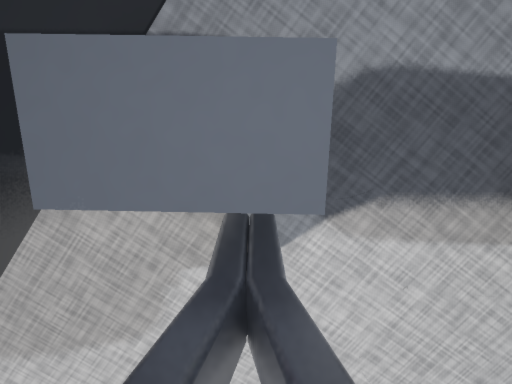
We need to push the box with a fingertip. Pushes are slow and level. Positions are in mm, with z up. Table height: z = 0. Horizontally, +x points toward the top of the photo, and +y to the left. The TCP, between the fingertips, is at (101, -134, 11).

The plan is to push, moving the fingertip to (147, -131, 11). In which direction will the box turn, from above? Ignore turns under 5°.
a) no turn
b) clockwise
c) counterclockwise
c

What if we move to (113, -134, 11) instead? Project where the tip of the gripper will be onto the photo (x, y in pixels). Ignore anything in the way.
(249, 208)
